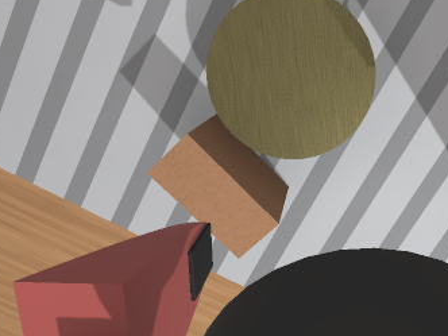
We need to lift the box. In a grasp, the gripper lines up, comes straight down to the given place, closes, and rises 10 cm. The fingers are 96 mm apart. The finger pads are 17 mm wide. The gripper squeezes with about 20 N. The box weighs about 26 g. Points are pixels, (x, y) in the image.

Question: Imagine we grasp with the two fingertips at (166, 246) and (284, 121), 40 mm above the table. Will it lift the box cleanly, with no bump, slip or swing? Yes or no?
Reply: Yes
